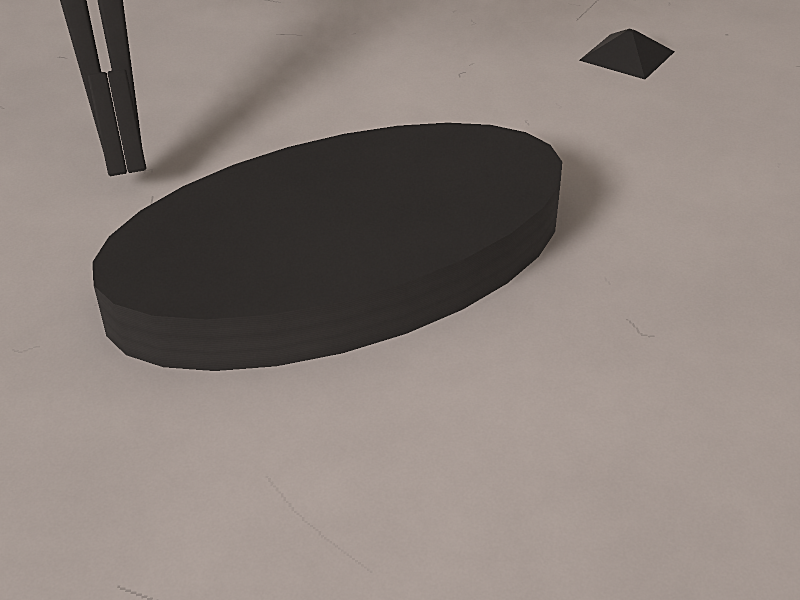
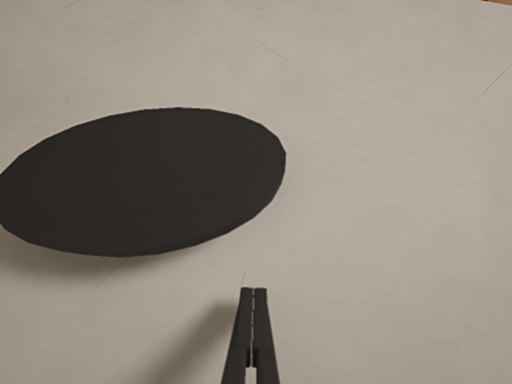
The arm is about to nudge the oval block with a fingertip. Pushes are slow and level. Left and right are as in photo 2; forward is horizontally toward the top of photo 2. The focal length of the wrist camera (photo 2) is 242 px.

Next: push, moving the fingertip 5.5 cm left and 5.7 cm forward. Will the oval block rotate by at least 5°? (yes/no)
no
